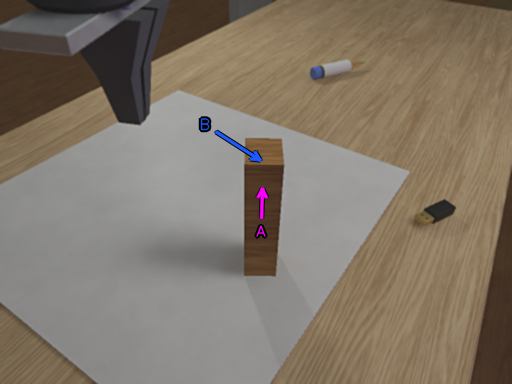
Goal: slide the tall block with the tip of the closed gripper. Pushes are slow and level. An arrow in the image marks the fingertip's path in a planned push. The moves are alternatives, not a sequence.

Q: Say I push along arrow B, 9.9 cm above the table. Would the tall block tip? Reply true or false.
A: true

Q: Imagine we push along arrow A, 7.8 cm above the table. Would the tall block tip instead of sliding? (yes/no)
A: yes

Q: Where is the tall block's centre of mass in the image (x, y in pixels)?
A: (261, 212)
